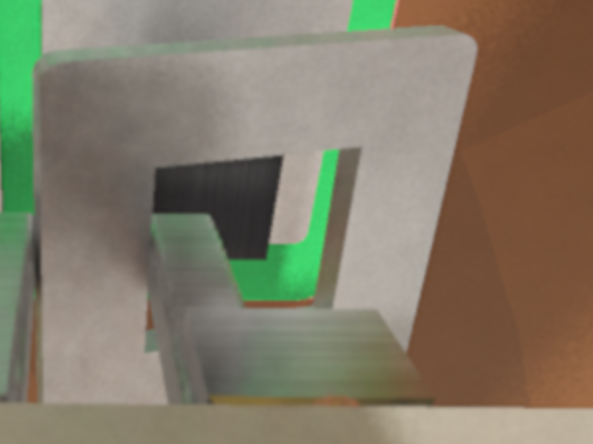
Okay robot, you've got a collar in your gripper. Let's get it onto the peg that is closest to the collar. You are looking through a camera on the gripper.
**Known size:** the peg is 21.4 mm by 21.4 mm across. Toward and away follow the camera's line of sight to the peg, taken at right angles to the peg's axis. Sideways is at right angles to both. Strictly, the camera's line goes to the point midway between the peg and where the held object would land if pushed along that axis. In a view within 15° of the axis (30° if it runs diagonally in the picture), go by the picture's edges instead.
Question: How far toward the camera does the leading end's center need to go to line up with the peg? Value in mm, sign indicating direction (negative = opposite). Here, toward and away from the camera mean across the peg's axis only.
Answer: -6

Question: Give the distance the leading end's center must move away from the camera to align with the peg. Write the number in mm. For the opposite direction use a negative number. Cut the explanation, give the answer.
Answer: 6

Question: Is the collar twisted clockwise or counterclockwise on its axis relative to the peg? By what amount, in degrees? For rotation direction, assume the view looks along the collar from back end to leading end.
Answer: 0°

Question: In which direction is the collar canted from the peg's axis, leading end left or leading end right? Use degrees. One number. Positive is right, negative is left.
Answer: -14

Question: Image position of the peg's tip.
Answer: x=211, y=208

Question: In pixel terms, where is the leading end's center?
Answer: x=234, y=235

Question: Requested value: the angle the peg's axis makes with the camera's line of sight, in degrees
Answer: 34°

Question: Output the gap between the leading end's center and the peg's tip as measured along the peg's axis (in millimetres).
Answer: 17 mm

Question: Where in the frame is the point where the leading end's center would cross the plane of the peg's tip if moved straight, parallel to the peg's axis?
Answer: x=214, y=174

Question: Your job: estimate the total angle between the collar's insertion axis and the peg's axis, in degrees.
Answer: 14°
